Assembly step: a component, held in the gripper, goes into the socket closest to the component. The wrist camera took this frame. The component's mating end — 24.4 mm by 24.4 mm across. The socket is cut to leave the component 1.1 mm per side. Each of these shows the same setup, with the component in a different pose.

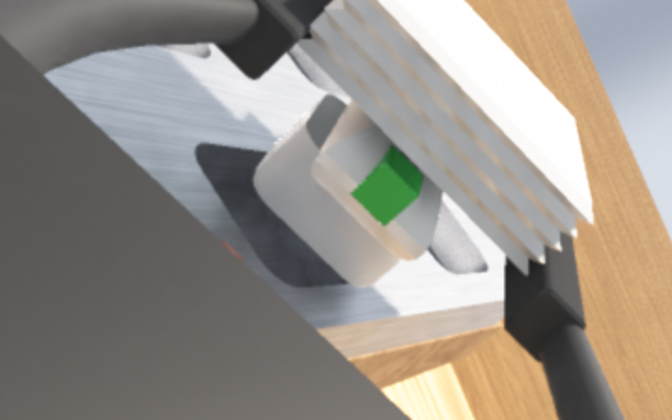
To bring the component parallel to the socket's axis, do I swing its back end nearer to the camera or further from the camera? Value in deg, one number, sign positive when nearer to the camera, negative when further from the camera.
0
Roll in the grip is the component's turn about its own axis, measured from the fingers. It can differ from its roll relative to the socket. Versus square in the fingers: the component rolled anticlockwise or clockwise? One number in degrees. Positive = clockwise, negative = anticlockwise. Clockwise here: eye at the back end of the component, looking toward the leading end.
0
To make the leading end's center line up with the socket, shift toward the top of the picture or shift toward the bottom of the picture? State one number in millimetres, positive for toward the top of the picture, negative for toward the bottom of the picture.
+3.8
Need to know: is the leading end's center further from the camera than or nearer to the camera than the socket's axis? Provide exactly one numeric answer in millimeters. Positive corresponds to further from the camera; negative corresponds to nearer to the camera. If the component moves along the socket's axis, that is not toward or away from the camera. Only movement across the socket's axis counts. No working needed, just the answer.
+4.1

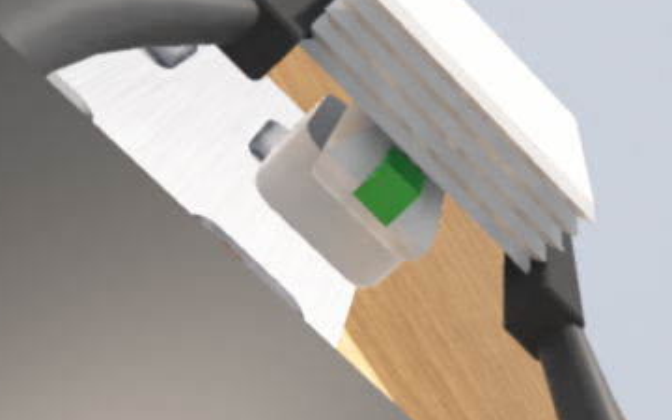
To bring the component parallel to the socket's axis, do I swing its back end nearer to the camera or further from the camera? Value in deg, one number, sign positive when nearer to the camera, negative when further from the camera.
0
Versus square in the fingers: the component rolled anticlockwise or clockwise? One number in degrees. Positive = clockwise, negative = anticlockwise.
0
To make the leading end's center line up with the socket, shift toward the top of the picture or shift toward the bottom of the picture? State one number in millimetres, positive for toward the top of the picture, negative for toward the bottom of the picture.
0.0
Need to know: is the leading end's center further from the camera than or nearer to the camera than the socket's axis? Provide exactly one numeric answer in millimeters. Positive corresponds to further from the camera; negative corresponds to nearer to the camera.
0.0

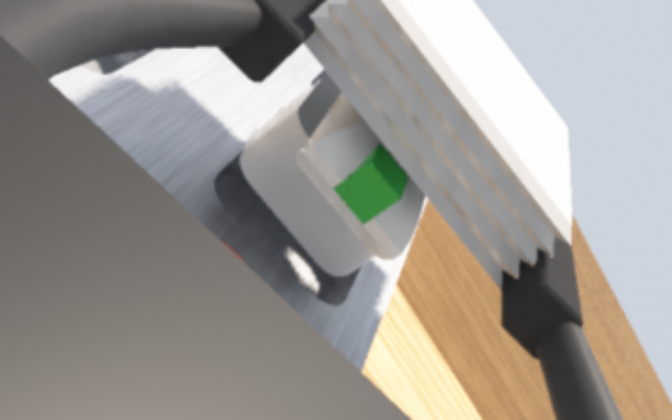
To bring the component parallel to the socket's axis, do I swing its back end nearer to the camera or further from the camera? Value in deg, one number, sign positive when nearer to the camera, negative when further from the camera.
+1
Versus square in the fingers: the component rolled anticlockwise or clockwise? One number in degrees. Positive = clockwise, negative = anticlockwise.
0
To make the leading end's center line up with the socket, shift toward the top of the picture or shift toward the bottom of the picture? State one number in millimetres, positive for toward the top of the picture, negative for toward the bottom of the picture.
-1.9

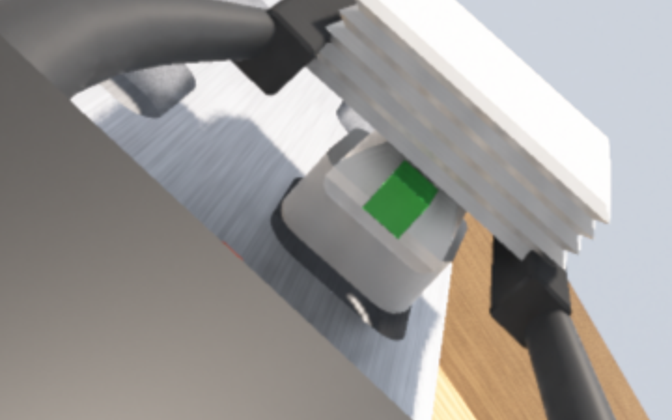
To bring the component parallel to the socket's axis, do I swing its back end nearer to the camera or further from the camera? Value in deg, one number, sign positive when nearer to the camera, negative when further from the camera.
-1
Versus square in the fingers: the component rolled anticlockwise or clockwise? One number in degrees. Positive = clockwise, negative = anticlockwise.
+7
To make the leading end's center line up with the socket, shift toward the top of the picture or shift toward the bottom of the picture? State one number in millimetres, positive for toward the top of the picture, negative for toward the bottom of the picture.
-0.6
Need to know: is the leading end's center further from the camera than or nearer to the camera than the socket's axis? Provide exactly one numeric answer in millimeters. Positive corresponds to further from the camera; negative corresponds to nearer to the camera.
+2.4

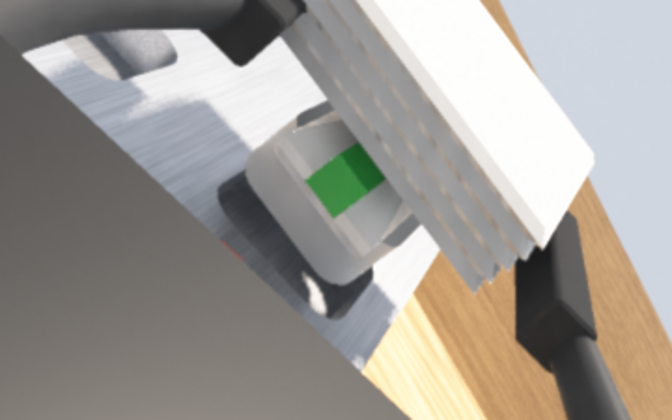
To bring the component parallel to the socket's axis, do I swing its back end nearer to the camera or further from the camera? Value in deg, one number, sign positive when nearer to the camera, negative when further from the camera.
-4
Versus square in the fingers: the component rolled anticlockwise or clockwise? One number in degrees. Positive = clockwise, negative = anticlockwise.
+12
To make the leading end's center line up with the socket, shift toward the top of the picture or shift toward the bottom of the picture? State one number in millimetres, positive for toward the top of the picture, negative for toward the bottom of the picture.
-1.6
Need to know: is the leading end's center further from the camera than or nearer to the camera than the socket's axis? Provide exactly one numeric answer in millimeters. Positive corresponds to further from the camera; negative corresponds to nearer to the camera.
+3.1

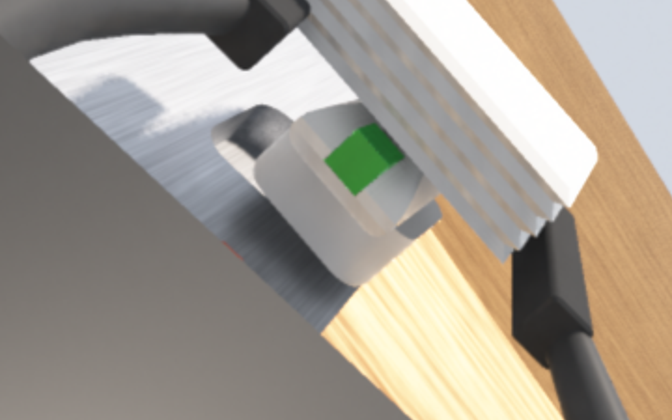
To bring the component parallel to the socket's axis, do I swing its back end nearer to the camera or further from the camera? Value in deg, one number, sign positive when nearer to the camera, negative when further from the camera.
+5
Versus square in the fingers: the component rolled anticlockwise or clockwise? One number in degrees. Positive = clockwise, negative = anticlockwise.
+14
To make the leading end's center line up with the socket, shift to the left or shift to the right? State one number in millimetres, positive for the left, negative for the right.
+8.0
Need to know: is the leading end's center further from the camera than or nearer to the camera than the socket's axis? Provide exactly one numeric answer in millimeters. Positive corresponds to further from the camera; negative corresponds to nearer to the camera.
-9.6

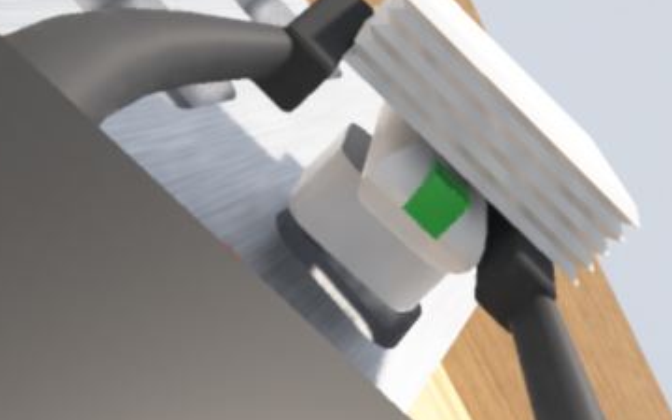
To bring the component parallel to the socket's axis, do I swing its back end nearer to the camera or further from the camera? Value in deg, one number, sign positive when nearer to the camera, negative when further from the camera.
+5
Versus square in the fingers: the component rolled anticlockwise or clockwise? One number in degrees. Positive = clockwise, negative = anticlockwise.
0
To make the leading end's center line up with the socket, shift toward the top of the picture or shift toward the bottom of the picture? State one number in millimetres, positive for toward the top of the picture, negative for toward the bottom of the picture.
-3.1
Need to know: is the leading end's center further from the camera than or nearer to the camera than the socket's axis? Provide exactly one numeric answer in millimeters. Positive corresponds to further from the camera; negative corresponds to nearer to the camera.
-3.2

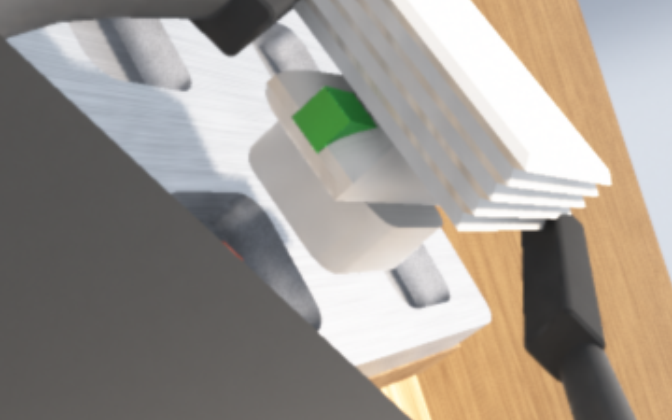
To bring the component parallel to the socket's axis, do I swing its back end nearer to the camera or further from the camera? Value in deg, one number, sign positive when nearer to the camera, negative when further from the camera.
+2
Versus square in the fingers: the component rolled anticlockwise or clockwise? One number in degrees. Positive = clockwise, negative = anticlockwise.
+29
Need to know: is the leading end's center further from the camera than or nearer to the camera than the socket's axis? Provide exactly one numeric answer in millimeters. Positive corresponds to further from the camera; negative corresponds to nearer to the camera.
+2.9
